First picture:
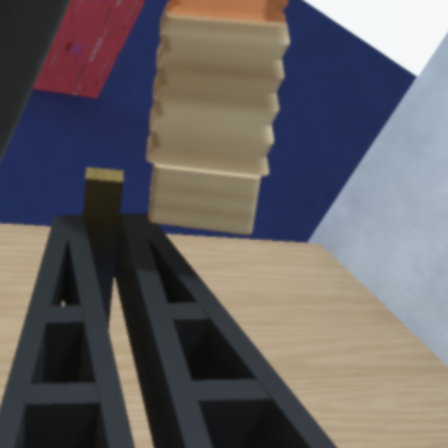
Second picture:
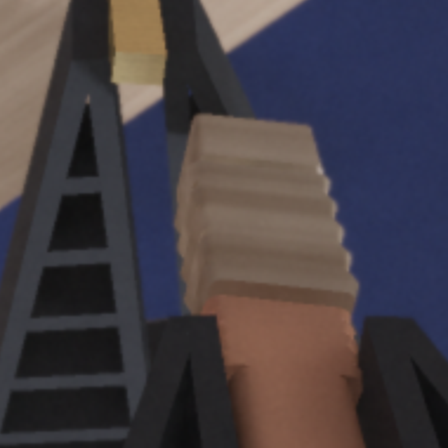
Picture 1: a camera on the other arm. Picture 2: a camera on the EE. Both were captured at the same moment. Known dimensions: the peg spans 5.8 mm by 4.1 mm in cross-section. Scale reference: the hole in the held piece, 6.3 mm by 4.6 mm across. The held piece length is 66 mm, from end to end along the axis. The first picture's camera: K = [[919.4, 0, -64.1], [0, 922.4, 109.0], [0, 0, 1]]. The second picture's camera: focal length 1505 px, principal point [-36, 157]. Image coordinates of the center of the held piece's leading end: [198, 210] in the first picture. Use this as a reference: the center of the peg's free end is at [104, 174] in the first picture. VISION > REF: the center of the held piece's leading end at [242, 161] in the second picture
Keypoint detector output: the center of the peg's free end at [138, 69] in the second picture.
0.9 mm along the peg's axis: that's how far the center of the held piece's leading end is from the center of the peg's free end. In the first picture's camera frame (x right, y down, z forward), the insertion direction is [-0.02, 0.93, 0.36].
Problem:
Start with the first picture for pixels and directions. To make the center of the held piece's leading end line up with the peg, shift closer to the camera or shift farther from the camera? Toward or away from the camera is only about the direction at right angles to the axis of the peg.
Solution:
Farther
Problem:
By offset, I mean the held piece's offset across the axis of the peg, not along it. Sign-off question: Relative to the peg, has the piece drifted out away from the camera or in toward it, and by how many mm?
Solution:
In toward the camera, 10.3 mm
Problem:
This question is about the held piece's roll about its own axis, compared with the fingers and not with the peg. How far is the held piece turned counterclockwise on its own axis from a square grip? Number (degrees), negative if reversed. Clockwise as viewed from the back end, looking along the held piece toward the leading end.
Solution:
-8
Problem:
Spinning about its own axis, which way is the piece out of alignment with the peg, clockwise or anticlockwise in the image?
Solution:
It's out clockwise.
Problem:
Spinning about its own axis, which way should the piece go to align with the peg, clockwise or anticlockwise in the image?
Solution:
It should go anticlockwise.
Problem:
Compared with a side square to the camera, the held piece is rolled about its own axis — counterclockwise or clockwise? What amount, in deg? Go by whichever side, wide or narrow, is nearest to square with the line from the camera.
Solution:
Counterclockwise, 4°
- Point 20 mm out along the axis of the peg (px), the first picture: [115, 53]
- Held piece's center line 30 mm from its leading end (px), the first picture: [225, 6]
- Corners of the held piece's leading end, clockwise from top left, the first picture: [150, 186], [246, 197], [252, 236], [147, 223]
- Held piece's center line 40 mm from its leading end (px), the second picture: [289, 393]
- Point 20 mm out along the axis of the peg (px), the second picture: [150, 167]
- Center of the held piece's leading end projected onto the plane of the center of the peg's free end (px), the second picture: [241, 157]
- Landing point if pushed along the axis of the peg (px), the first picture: [198, 215]
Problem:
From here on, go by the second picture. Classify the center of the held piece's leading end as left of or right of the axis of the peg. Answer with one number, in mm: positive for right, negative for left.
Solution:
10.1
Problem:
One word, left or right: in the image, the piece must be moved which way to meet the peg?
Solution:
left
